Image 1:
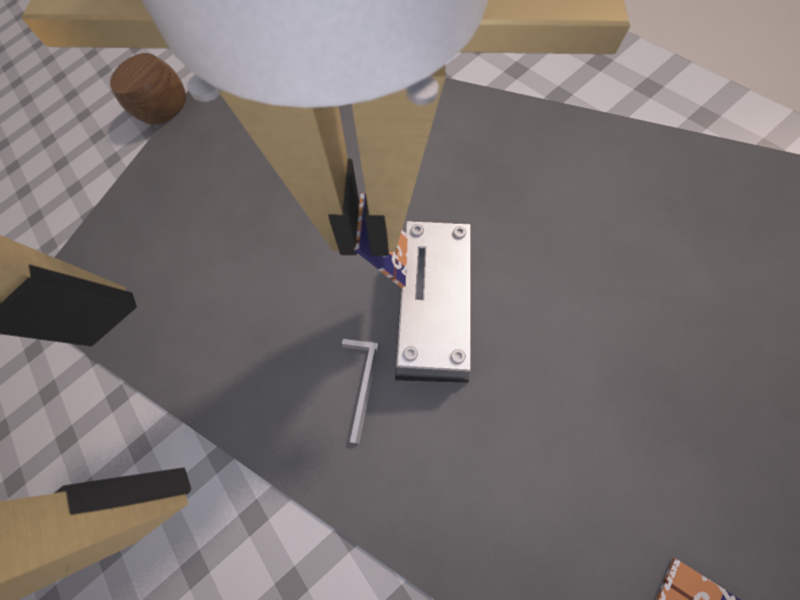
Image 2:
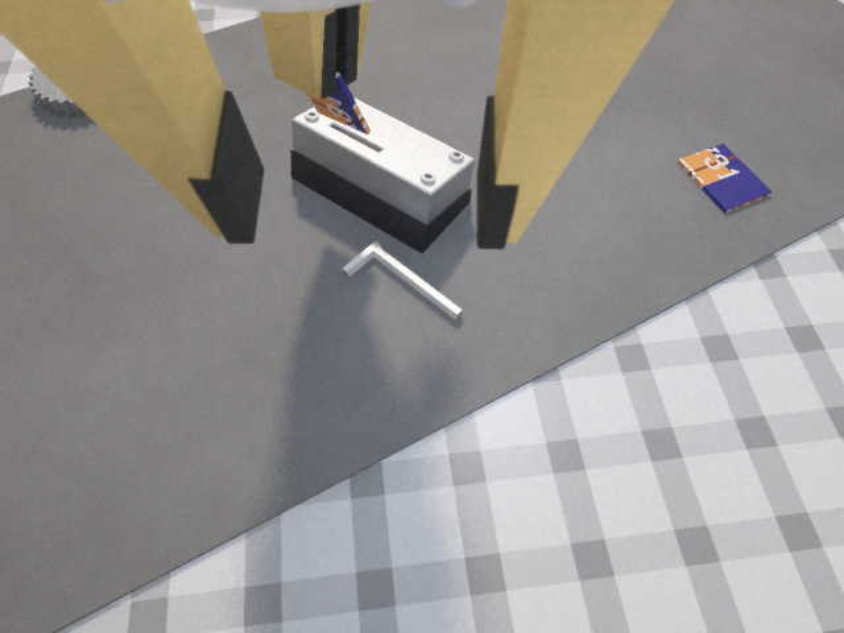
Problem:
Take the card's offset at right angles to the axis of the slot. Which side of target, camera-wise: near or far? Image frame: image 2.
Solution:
Near.
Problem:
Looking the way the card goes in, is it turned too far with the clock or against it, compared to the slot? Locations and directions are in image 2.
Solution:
Against it
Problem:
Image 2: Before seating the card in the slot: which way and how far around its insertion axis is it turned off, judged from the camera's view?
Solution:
counterclockwise 2°
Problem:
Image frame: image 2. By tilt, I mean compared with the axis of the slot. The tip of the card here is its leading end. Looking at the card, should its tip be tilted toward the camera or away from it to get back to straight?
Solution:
toward
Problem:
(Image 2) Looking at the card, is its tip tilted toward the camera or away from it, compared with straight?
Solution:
away
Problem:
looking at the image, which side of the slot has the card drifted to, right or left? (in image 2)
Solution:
left
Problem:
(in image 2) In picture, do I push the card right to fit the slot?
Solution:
Yes
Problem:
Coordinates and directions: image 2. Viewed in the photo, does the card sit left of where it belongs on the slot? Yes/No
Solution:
Yes
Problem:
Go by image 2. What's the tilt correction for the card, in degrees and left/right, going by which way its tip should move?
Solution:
20° left
